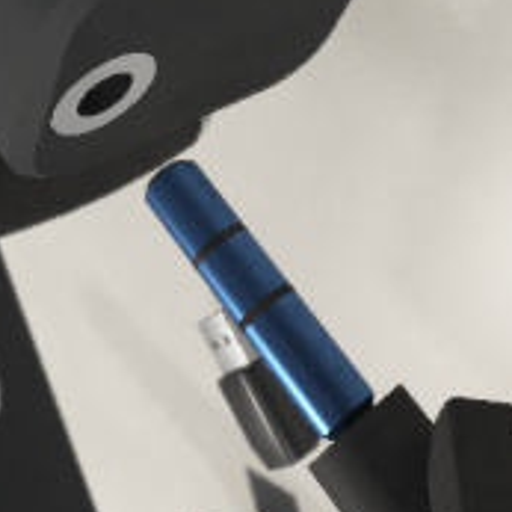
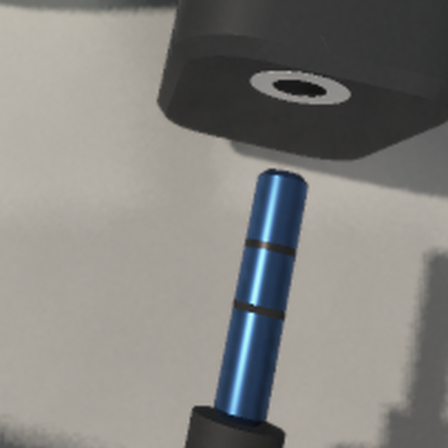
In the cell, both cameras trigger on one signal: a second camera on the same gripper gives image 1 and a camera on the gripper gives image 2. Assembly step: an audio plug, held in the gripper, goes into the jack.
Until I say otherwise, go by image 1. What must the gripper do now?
It's lined up and straight, so guide it straight in.
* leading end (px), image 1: (165, 174)
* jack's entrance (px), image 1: (105, 94)
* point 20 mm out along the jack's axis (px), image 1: (215, 241)
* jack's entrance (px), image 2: (299, 88)
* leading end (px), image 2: (284, 173)
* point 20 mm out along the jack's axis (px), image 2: (271, 242)
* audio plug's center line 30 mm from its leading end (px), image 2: (238, 420)
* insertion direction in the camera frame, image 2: [0.22, -0.96, 0.18]
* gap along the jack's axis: 11 mm
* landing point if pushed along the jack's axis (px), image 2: (299, 88)
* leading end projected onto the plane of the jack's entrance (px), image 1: (105, 94)
